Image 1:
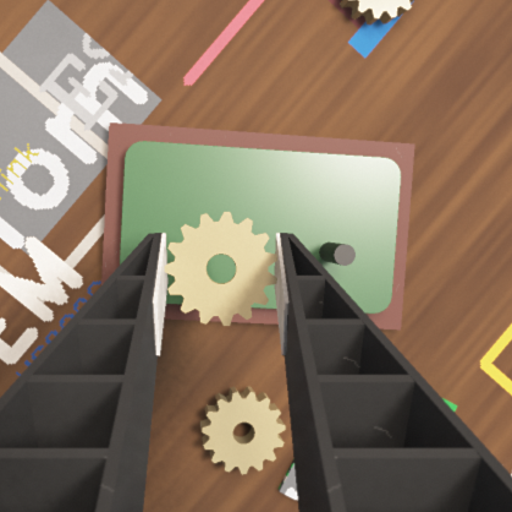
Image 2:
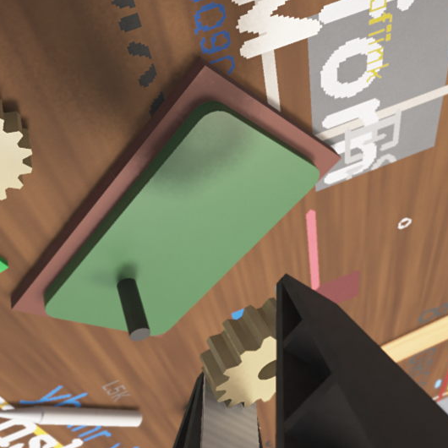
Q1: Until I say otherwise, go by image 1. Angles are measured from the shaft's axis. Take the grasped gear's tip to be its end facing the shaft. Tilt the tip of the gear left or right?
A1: Left
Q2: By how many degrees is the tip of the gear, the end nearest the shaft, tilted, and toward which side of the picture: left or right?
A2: 6° to the right
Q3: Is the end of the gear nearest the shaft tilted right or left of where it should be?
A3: right
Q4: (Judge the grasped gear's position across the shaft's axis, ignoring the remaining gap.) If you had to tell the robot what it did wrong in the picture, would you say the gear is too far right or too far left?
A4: I'd say it's too far left.
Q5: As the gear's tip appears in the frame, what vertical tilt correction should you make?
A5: Tip tilted up
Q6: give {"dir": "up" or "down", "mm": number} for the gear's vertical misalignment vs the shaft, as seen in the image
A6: {"dir": "down", "mm": 1.9}
